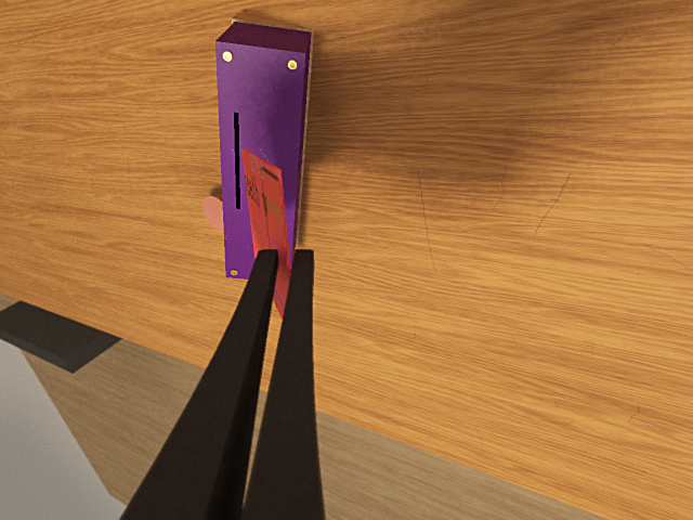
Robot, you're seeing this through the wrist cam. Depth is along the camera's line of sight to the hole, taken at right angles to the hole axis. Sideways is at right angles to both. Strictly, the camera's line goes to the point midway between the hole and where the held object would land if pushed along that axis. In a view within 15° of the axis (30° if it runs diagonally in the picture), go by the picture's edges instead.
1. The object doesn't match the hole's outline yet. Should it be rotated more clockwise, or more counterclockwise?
It should be rotated more clockwise.

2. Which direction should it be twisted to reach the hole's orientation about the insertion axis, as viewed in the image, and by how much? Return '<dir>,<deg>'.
clockwise,7

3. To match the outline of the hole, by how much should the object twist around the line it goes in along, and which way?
Clockwise, 7°.

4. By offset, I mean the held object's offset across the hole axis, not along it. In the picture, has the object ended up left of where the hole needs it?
No

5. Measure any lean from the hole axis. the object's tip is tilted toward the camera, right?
no

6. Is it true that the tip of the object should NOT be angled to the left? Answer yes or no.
yes

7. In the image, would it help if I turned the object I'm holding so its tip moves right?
Yes
